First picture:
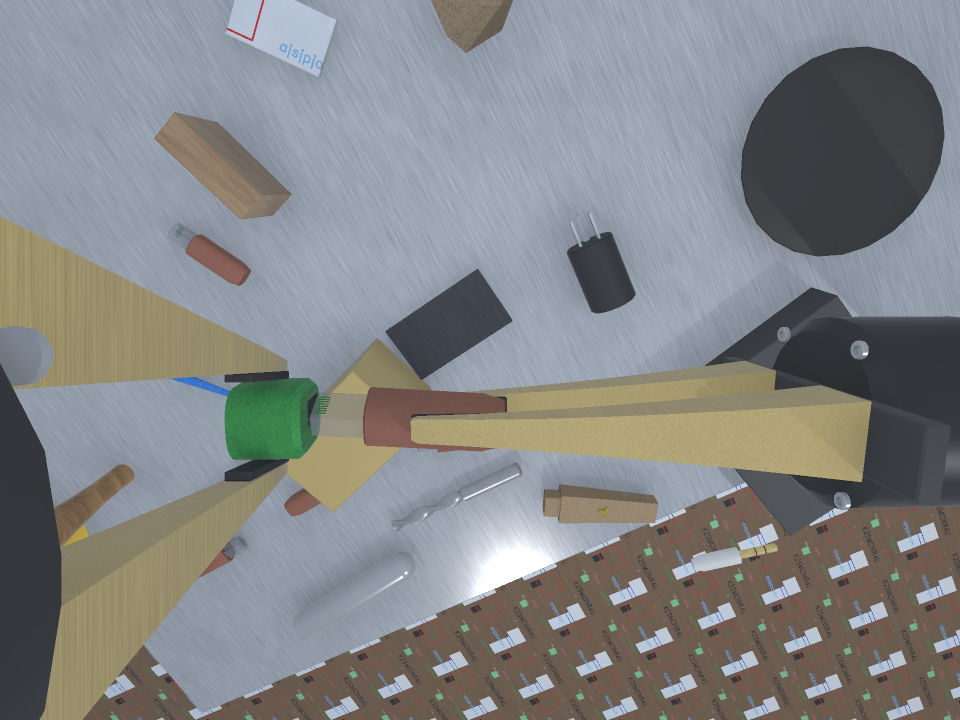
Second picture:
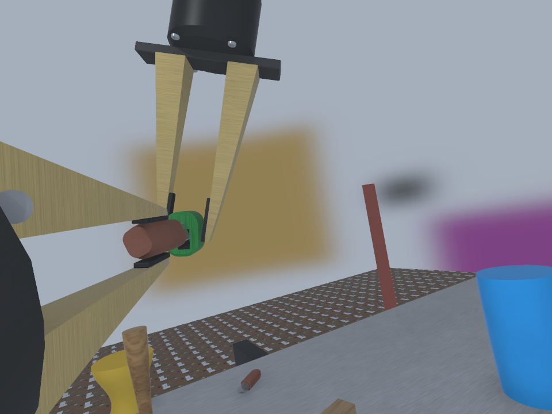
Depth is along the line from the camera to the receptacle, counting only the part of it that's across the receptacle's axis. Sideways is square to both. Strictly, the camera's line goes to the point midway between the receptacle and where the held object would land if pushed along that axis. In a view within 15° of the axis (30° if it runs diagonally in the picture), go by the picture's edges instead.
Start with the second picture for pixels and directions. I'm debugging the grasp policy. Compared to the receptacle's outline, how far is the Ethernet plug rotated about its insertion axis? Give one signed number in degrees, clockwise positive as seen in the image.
-26°
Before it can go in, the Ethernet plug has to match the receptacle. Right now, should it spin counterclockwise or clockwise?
clockwise
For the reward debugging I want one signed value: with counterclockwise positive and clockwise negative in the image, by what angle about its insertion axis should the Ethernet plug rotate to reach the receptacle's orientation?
-26°
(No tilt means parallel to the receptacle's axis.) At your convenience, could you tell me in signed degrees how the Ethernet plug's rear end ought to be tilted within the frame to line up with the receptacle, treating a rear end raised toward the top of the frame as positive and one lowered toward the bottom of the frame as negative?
-2°
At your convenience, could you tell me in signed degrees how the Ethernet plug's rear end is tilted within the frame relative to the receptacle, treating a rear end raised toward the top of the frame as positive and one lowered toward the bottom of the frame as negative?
+2°
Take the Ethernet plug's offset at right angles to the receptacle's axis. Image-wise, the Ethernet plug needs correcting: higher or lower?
Lower
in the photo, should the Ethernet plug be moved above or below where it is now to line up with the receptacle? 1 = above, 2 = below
2
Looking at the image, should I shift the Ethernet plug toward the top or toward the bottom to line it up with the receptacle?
Shift it toward the bottom of the image.
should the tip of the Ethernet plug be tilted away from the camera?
yes
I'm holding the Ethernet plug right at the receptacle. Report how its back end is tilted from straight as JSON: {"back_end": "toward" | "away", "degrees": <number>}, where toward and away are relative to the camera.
{"back_end": "away", "degrees": 3}
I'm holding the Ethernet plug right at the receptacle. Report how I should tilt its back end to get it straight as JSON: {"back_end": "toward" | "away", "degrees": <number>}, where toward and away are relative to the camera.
{"back_end": "toward", "degrees": 3}
